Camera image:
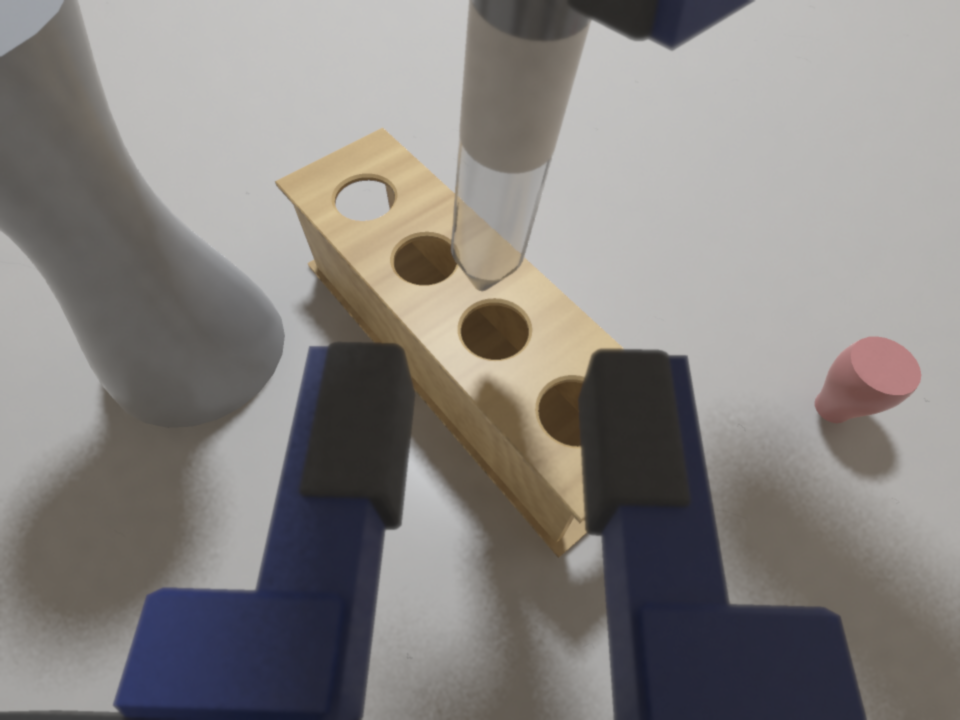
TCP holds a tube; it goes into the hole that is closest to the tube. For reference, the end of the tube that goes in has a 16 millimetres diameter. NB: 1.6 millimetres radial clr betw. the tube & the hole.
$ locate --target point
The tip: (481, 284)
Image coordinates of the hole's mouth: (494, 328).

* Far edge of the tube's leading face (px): (482, 276)
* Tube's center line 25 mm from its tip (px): (493, 216)
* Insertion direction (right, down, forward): [-0.02, 0.49, 0.87]
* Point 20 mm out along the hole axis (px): (497, 284)
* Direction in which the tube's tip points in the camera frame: [-0.11, 0.40, 0.91]
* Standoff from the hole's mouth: 24.4 mm
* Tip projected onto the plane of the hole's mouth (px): (481, 339)
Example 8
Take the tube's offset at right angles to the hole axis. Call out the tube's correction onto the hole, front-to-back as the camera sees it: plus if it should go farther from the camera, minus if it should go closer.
+3.5 mm
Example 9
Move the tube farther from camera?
Yes
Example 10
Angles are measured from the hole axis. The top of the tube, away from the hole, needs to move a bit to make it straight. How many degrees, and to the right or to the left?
5° to the left
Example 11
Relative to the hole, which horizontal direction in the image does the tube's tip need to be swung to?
Right
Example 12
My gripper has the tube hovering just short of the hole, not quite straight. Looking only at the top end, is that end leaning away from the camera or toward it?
Toward the camera.
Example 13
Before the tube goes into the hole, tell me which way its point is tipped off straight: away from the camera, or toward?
Away
